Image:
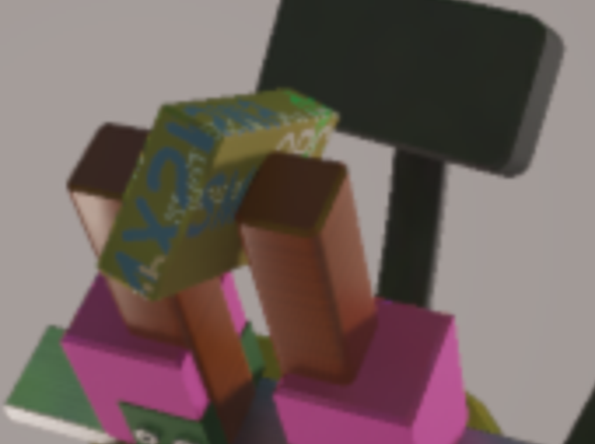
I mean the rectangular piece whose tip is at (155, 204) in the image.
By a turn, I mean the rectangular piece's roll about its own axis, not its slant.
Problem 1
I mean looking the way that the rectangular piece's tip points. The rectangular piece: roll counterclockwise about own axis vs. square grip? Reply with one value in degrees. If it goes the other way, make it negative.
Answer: 17

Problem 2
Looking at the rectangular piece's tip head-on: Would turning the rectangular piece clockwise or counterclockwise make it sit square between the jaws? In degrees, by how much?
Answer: counterclockwise, 17°

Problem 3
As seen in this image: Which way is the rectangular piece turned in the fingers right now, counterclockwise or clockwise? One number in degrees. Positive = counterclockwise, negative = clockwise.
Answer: -17

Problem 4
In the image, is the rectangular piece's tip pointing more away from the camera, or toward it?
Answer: toward
